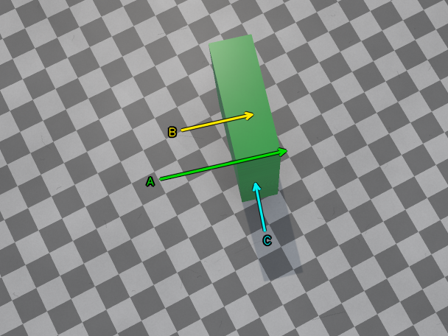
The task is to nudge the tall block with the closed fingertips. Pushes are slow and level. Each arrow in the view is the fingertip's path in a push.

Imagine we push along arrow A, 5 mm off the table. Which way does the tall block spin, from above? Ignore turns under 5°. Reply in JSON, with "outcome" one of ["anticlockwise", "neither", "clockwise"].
{"outcome": "anticlockwise"}
